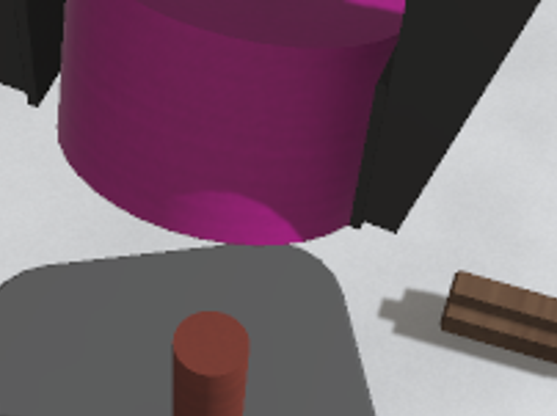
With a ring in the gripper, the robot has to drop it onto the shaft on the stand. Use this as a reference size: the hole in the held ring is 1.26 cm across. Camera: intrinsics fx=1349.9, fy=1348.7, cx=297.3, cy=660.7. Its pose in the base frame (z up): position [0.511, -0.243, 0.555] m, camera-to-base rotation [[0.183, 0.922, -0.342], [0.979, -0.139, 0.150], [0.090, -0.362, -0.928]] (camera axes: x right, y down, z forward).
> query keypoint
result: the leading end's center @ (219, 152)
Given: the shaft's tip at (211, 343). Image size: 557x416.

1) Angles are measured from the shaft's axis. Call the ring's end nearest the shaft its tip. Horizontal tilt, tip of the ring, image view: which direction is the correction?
Right
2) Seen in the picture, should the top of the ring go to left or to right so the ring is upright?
left
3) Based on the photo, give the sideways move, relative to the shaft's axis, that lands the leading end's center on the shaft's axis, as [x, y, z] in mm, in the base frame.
[3.9, -0.5, 0.0]
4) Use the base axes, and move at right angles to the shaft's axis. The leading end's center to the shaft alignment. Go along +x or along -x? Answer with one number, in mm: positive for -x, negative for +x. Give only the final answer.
-3.9
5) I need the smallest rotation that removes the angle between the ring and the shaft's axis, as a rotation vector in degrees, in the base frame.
[10, 17, 0]
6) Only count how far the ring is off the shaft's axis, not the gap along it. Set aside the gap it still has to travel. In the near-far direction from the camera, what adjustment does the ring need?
Move it nearer the camera.
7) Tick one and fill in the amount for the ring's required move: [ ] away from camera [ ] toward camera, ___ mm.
Toward camera, 4.0 mm
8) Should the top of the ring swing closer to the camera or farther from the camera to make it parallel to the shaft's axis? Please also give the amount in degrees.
closer, 19°
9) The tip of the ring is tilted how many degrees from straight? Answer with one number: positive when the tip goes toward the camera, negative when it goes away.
+19°
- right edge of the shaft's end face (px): (249, 345)
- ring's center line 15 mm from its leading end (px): (241, 19)
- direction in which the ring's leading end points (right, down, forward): [-0.20, 0.63, 0.75]
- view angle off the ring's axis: 61°
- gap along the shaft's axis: 30.6 mm
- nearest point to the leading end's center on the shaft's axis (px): (220, 181)
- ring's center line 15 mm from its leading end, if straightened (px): (224, 46)
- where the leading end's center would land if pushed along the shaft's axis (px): (210, 317)
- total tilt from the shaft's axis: 19°
